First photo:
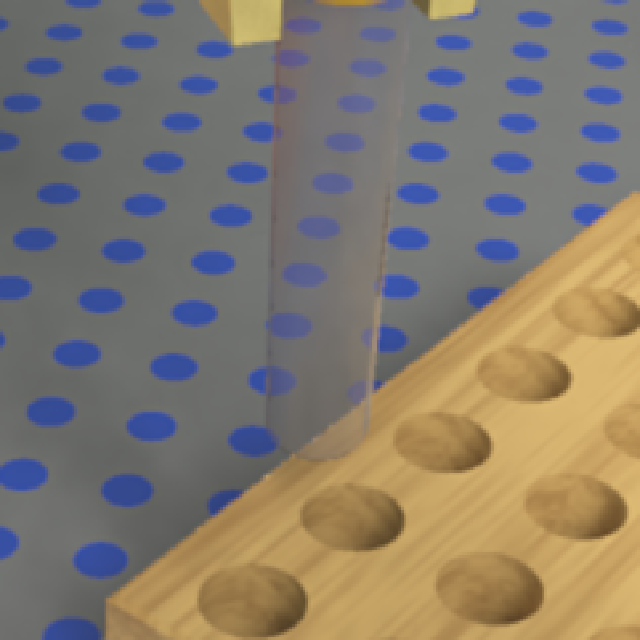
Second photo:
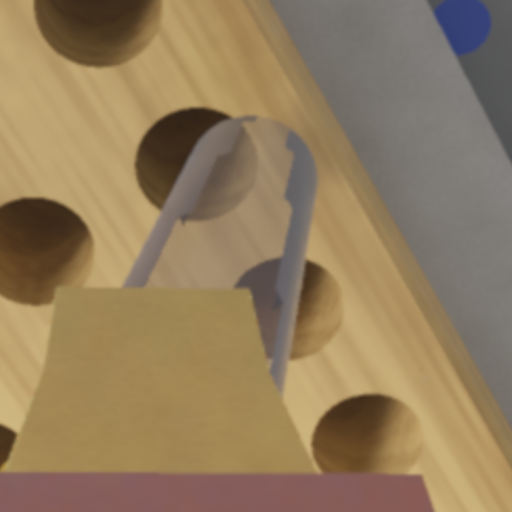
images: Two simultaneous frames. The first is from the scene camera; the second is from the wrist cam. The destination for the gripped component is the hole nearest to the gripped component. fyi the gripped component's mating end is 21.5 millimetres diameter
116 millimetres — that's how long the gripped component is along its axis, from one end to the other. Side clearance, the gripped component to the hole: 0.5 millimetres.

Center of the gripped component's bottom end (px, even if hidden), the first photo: (316, 423)
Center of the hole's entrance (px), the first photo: (352, 517)
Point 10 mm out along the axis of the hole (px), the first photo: (356, 480)
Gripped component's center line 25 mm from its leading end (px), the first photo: (322, 338)
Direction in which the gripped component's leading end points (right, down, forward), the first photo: [0.00, 0.56, 0.83]
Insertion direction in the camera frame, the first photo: [-0.03, 0.72, 0.69]
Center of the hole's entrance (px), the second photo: (196, 165)
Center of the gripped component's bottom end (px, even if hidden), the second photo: (252, 177)
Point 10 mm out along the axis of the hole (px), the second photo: (198, 187)
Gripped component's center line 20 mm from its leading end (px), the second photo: (239, 215)
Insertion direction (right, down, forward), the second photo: [-0.03, -0.34, 0.94]
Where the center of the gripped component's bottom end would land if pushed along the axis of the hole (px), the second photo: (243, 133)
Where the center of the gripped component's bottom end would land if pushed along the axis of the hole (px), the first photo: (310, 499)
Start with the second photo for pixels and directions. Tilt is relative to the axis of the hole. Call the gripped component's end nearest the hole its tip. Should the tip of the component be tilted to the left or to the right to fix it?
The tip should be tilted to the left.
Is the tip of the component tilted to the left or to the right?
The tip is tilted to the right.
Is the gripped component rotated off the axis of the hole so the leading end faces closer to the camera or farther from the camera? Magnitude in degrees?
8 degrees farther
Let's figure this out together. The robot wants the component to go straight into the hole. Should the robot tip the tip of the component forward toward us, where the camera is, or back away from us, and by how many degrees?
Forward toward us, 8 degrees.
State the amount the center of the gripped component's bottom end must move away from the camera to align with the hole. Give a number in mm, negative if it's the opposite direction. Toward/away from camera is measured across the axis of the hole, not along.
+4.6
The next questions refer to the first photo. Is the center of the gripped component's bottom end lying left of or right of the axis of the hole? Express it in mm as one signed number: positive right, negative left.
-9.2
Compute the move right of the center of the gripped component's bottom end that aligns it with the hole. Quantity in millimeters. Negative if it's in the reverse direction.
+9.2
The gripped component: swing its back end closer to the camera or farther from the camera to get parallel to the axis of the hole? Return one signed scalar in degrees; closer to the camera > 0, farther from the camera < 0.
-12
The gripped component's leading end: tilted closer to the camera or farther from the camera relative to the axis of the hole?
Farther
